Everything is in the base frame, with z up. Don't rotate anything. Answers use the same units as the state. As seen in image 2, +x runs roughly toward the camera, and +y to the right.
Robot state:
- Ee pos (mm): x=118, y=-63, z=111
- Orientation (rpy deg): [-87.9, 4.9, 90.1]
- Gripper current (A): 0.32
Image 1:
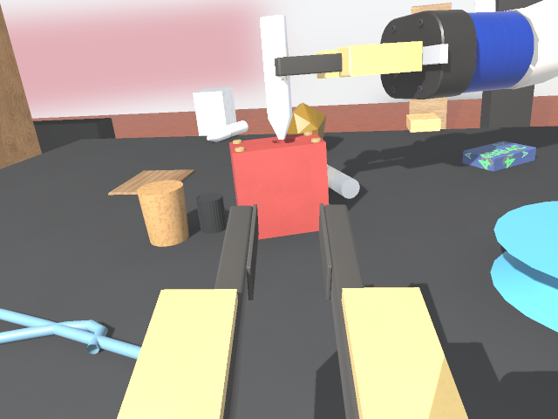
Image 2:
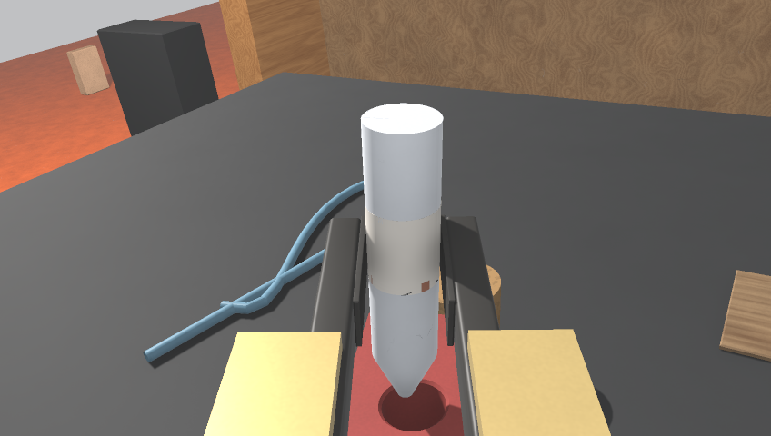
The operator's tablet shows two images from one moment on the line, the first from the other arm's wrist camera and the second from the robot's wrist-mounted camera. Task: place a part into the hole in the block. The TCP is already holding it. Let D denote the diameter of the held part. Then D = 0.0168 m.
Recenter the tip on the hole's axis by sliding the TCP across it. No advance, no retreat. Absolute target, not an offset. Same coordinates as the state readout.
x=121, y=-61, z=111
